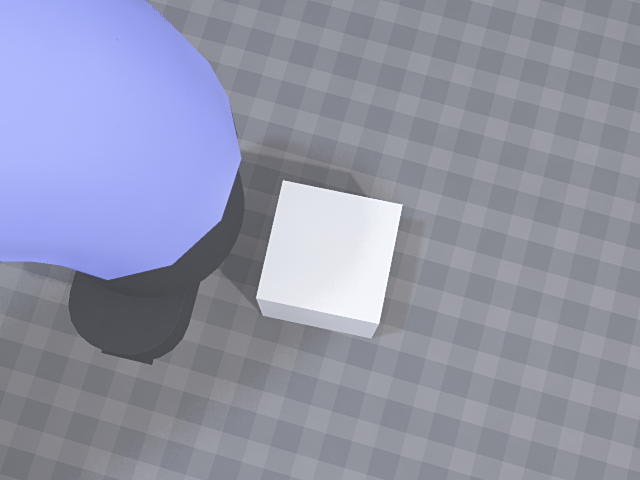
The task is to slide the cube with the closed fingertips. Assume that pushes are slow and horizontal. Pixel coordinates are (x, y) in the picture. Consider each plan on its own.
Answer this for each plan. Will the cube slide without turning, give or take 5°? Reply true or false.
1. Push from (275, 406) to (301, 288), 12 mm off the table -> false
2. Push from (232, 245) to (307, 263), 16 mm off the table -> true
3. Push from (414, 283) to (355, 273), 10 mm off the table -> true
